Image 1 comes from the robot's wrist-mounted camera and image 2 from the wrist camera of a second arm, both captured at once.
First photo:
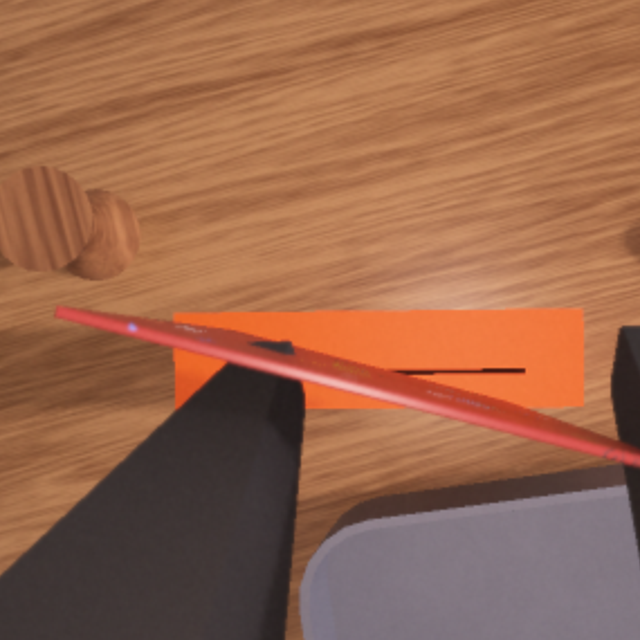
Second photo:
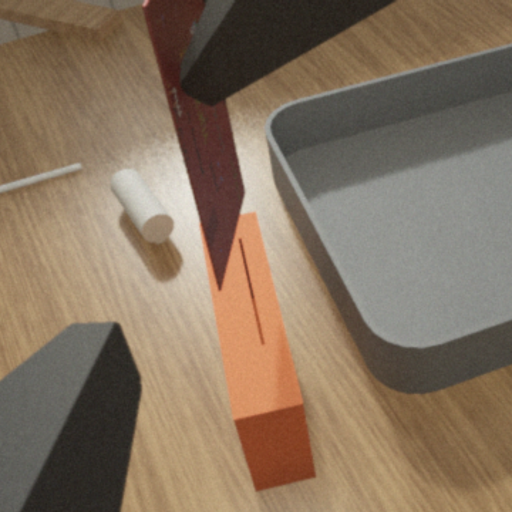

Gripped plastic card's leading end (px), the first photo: (372, 368)
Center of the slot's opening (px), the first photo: (407, 372)
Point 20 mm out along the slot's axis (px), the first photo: (401, 376)
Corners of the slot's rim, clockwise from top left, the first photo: (296, 370), (520, 368), (520, 373), (296, 375)
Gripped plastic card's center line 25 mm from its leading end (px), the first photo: (376, 372)
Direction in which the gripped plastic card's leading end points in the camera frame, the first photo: [-0.10, -0.02, 0.99]
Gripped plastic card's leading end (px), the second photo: (233, 238)
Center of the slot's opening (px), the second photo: (250, 288)
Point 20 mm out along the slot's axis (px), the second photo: (241, 248)
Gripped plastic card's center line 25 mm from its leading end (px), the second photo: (217, 172)
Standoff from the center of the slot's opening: 30 mm
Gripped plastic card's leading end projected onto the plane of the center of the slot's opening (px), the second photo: (247, 299)
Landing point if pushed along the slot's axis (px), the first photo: (386, 363)
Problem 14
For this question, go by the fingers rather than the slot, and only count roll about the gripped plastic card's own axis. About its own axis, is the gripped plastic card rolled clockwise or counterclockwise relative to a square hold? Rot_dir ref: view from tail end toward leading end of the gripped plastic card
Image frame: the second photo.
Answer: Clockwise
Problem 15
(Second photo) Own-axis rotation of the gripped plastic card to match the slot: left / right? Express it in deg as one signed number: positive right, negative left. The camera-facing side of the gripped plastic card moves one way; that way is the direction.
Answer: 15.4
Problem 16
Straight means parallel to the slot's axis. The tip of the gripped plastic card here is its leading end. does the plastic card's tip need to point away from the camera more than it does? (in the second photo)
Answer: yes
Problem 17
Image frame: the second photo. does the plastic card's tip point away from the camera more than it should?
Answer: no
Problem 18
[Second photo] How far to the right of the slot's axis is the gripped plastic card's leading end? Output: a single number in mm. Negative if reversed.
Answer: -2
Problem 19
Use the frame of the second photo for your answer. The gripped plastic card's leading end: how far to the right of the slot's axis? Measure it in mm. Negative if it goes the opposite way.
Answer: -2
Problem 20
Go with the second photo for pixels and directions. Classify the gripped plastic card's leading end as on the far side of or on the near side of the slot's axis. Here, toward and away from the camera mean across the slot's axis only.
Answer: Near side
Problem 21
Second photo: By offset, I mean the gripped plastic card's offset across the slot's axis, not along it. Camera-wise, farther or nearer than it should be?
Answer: Nearer
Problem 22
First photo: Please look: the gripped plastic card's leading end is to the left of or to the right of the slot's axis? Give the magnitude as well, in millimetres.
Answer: 5 mm left
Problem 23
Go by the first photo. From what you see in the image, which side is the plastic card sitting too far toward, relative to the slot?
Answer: The left
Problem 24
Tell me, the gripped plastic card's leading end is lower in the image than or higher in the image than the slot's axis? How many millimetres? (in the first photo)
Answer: 2 mm higher
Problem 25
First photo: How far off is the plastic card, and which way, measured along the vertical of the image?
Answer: 2 mm toward the top
